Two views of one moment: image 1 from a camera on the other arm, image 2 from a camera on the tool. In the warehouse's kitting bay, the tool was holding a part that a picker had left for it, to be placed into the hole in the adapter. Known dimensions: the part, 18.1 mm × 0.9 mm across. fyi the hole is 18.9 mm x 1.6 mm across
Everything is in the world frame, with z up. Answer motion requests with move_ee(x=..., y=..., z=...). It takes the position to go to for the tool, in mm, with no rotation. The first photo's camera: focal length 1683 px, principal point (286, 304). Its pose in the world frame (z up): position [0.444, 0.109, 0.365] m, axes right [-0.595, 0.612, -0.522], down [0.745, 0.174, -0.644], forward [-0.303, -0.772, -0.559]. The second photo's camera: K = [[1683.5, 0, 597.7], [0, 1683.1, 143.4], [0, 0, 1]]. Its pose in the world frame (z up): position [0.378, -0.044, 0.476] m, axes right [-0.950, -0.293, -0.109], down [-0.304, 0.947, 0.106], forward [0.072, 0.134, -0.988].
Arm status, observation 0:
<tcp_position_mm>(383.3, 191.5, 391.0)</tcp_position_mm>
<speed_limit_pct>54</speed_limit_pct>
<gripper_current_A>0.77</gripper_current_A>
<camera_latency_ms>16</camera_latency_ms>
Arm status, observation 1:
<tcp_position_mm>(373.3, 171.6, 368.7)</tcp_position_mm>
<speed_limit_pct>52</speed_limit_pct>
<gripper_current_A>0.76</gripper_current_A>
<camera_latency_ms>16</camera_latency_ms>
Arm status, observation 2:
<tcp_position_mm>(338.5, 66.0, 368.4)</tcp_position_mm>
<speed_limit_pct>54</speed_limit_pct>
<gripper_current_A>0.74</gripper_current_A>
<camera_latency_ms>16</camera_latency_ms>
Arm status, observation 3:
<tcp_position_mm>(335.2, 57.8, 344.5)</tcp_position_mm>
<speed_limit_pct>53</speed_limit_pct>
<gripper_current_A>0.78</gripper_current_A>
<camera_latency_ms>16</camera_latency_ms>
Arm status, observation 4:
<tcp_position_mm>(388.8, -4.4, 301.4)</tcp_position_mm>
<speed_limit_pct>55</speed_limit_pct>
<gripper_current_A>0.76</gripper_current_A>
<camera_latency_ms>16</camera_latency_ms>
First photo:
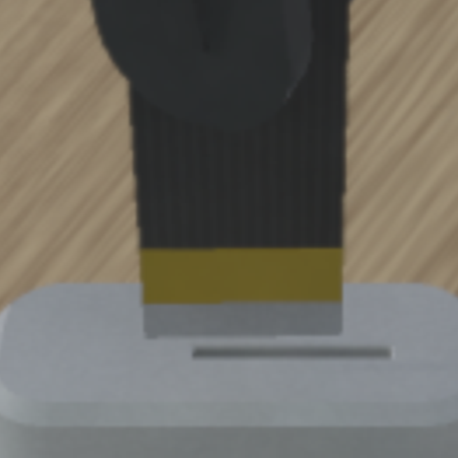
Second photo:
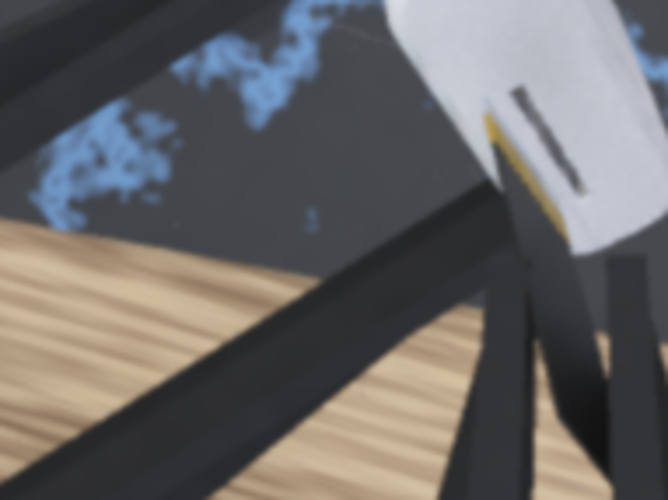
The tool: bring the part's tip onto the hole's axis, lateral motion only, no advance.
move_ee(x=384.1, y=-3.6, z=298.9)

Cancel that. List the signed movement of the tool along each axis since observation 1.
(15.5, -176.0, -67.3)
